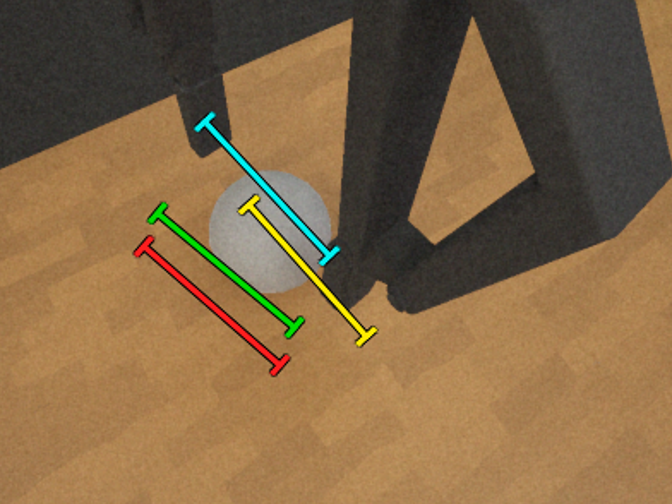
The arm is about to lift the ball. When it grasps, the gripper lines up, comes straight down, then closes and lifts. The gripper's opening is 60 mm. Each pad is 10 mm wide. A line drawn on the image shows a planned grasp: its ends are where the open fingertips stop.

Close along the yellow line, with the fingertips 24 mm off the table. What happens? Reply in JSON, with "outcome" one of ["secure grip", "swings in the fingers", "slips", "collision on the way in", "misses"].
{"outcome": "collision on the way in"}
